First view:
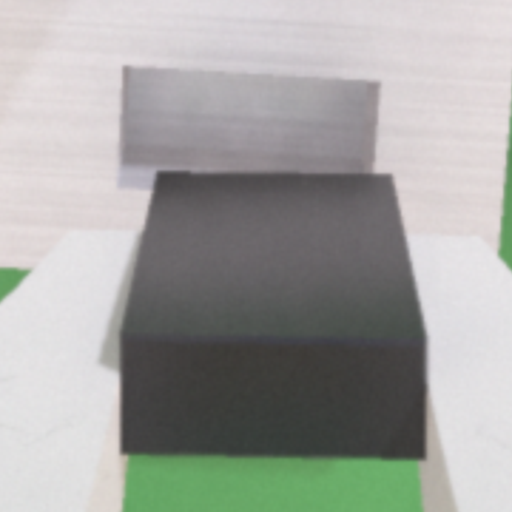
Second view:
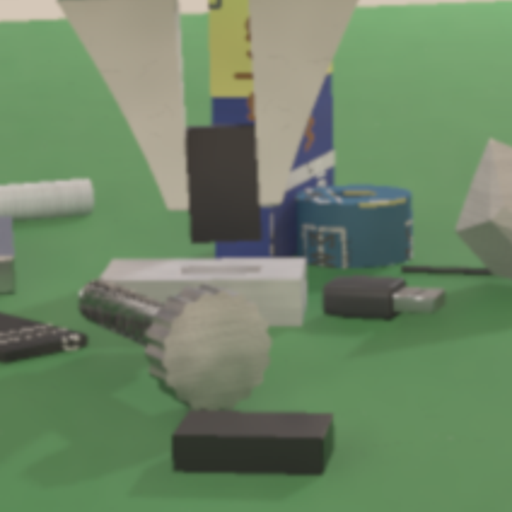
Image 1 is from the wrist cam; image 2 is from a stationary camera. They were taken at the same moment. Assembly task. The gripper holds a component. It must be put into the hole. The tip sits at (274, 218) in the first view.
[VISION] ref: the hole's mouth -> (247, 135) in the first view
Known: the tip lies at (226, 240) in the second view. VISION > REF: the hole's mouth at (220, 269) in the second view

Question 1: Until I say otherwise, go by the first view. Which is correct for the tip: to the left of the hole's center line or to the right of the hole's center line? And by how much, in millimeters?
2 mm right

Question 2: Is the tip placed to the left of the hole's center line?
No

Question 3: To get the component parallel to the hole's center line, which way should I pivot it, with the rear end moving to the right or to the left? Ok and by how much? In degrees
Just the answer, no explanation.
1° right

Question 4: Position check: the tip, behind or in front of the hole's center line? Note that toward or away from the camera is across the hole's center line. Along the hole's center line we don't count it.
Behind

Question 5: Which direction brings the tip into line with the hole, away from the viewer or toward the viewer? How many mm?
4 mm toward

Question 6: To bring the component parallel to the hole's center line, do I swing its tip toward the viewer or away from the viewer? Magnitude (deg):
2° toward

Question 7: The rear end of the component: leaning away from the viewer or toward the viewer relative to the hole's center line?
Toward

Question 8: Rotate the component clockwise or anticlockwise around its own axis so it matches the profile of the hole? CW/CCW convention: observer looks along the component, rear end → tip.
Clockwise

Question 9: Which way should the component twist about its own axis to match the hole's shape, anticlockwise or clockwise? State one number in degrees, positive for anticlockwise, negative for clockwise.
-3
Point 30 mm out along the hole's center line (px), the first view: (250, 277)
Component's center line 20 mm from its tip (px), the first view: (273, 318)
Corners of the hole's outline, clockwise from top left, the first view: (122, 65), (380, 81), (371, 204), (116, 188)
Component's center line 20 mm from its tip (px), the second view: (222, 169)
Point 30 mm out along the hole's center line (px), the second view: (217, 164)
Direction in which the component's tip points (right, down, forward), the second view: [0.05, 1.00, 0.07]
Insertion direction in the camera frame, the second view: [0.03, 1.00, 0.09]
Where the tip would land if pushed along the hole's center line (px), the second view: (227, 272)
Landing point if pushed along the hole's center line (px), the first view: (271, 179)

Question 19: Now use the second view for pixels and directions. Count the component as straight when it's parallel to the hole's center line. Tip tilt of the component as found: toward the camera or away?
As found, the tip is tilted 2° toward the camera.

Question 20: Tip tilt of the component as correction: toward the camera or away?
As correction, the tip should be tilted 2° away from the camera.

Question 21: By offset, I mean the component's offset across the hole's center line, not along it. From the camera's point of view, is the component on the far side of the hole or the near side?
The near side

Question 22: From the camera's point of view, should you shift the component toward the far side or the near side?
The far side
